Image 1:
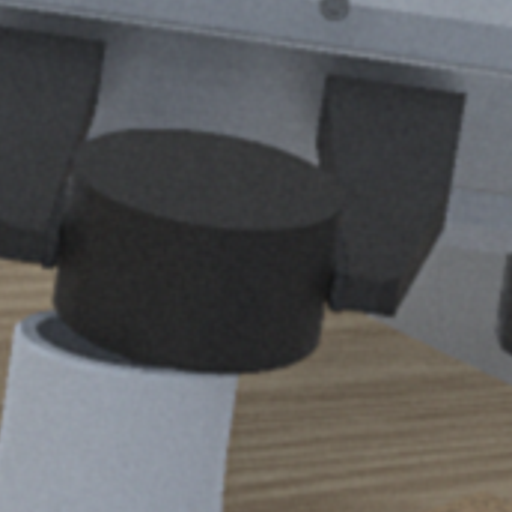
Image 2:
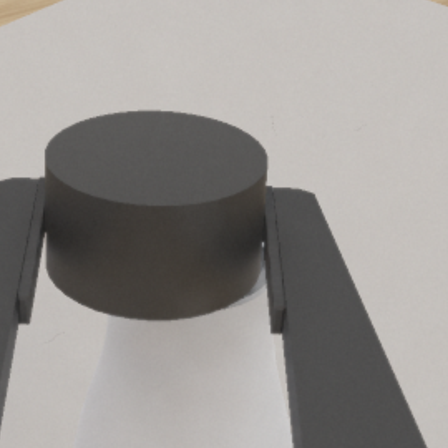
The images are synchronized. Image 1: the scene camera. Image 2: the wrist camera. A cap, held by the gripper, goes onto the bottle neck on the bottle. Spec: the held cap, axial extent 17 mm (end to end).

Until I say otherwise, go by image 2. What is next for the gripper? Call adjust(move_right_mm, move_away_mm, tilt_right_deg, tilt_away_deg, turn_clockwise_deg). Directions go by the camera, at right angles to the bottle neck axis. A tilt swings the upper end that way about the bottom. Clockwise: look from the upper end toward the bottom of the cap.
adjust(6.1, 5.6, 0, -7, 0)

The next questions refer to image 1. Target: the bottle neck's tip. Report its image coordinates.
x=128, y=340

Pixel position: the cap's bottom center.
x=186, y=318

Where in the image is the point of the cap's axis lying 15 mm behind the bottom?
x=205, y=196

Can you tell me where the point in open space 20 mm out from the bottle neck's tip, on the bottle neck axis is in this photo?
x=152, y=169

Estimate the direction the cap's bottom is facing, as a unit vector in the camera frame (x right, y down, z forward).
[-0.13, 0.93, 0.34]

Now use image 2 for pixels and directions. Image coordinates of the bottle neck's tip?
x=194, y=252

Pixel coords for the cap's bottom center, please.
x=152, y=262

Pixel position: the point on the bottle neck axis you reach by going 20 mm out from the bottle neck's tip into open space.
x=201, y=139

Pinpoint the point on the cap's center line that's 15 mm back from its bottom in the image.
x=155, y=169

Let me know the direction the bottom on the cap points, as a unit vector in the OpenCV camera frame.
[-0.03, 0.92, 0.39]

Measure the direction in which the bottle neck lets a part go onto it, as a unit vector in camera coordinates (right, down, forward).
[-0.03, 0.86, 0.51]

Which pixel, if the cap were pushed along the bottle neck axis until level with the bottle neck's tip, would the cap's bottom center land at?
x=152, y=273

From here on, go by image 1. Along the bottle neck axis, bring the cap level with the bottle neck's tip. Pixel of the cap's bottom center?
x=183, y=335

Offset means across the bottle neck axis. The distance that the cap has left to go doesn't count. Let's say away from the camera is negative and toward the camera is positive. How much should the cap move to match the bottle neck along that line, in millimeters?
+5.5 mm

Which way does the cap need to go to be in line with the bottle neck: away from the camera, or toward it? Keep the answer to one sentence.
It needs to go toward the camera.
